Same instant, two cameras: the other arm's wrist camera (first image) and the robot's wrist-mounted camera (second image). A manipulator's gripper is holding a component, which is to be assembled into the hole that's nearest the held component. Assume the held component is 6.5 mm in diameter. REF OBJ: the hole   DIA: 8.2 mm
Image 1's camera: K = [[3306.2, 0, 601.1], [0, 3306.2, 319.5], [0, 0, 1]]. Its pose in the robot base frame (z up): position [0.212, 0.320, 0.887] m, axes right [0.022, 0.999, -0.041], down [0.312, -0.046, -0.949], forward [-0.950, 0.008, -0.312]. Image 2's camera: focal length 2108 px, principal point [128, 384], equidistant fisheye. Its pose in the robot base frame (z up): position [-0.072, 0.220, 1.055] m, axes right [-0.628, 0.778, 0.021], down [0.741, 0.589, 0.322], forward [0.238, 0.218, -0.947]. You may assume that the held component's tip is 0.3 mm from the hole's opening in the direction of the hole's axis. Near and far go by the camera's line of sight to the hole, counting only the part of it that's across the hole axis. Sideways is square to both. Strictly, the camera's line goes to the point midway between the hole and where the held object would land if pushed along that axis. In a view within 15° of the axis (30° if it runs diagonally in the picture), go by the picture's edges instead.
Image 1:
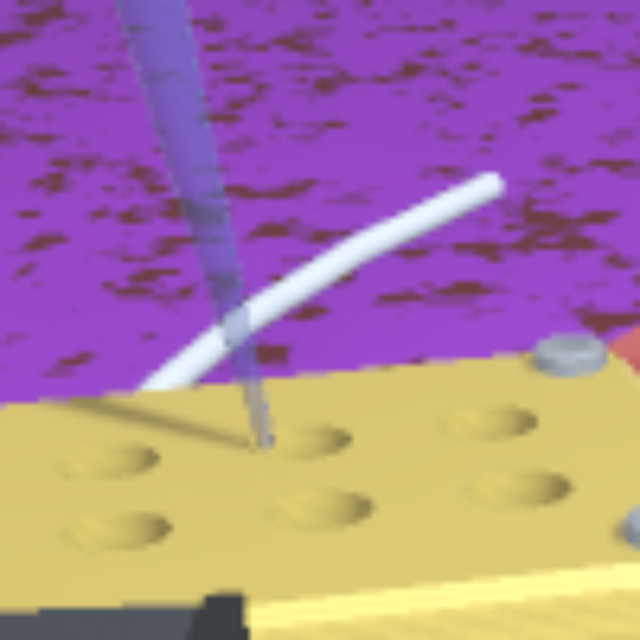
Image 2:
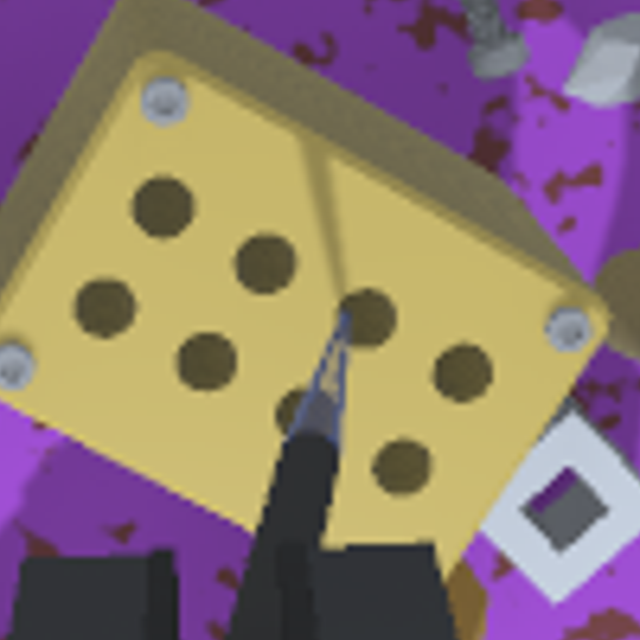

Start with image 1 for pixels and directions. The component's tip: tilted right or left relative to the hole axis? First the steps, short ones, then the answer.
Tip at [267, 446]
30 mm back along its center line: [175, 96]
If it were straight, that would be at [238, 75]
The difference has a component of 64.0 px left
At about 13.38 px/mm, that's 64.0 / 13.38 = 4.8 mm
Its tail end leans asin(4.8 / 30) = 9° that way, so its tip points right
=> Right
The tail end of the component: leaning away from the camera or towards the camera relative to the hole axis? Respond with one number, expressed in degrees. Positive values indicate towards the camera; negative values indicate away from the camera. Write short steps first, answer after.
If it were straight, the component would be seen about 70° from end-on
It's seen about 64° from end-on
Its tail end leans 70 - 64 = 6° towards the camera, so its tip points away from the camera
=> 6
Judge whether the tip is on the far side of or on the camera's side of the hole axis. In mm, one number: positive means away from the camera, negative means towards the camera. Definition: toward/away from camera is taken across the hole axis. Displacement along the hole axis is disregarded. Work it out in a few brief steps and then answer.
Image 1: tip at [267, 446], hole at [299, 442]
Image 2: tip at [345, 315], hole at [365, 319]
Let g be the gap along the axis, d the offset away from image 1's camera, and s the offset to the right in image 1
s ≈ -2.5 mm
In image 1 it looks -0.1 mm out along the axis: 0.94 g + 0.34 d = -0.1
In image 2 it looks -2.2 mm across the axis (right is positive): 0.85 d + 0.53 s = -2.2
Solving: g = 0.3 mm, d = -1.0 mm
=> -1.0
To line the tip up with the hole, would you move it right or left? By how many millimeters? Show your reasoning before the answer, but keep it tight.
Tip at [267, 446], hole at [299, 442]
Gap along the axis ≈ 0.3 mm
Pushed straight in, it lands at [267, 449]
Its miss has a component of 32.4 px left
Scale that way ≈ 12.76 px/mm
Offset = 32.4 / 12.76 = 2.5 mm
=> Right, 2.5 mm
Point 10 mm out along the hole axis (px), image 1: [290, 322]
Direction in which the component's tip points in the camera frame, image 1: [0.19, 0.89, 0.42]
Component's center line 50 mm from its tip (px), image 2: [311, 450]
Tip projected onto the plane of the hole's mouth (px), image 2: [345, 315]
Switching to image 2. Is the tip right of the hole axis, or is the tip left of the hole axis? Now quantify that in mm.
Left, 2.2 mm
